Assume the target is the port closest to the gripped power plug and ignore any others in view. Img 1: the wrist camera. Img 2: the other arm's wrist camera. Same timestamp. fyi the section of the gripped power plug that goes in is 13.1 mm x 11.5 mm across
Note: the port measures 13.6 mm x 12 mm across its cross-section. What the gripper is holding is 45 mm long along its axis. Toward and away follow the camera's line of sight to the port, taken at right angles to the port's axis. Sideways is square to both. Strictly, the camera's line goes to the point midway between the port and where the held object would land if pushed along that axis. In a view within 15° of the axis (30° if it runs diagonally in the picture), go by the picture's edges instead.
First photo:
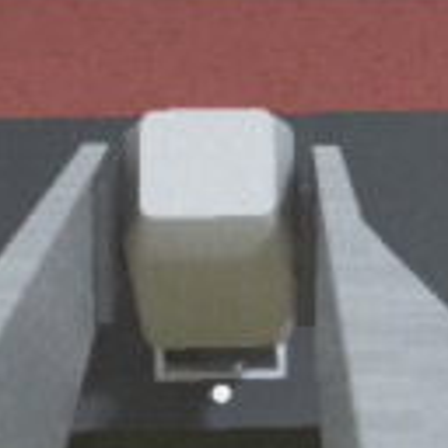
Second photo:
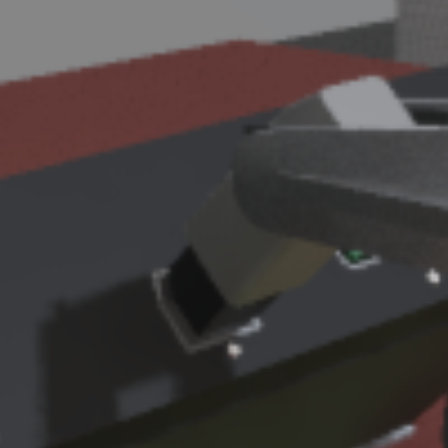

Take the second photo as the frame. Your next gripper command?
It's lined up and straight, so guide it straight in.
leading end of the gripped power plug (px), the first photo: (219, 317)
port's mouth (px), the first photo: (220, 323)
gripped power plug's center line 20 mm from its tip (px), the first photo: (214, 258)
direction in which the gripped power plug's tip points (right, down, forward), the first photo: [-0.01, 0.47, 0.88]
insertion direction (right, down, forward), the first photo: [-0.01, 0.48, 0.88]
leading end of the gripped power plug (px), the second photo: (208, 295)
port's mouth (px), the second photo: (202, 302)
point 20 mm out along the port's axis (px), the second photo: (267, 228)
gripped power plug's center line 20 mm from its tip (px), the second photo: (274, 221)
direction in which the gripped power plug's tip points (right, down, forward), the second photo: [-0.42, 0.53, 0.73]
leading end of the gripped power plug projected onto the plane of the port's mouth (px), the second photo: (201, 302)
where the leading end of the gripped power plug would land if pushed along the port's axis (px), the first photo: (220, 323)
